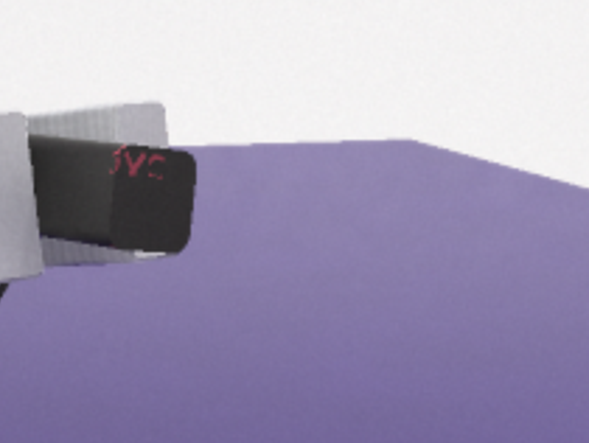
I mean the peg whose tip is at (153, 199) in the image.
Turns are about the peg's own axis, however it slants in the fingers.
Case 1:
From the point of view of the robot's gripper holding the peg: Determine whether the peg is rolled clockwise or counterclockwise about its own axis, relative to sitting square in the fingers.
Counterclockwise
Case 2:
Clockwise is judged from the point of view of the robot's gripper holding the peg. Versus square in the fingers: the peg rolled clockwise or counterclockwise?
Counterclockwise
